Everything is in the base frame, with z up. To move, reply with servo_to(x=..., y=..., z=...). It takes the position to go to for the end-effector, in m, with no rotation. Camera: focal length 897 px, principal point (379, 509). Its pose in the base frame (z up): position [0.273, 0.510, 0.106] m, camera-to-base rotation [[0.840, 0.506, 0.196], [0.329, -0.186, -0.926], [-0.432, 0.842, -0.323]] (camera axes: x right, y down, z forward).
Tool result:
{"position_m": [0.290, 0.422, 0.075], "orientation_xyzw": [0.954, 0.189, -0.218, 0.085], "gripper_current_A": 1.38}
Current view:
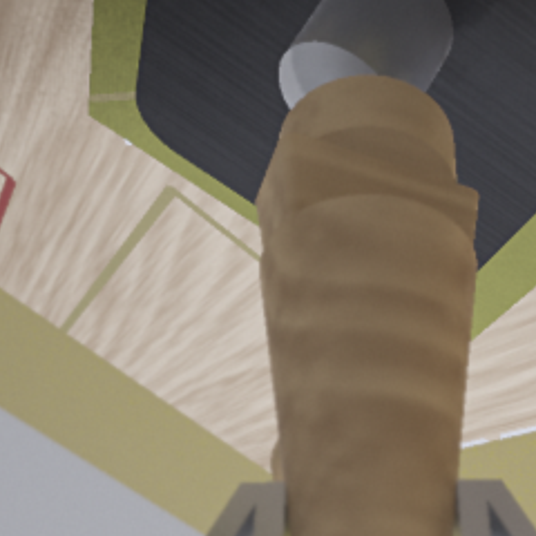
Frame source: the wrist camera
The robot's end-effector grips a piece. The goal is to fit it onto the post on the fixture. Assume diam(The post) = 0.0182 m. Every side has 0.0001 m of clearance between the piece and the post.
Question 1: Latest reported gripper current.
1.38 A

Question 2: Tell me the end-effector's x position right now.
0.290 m
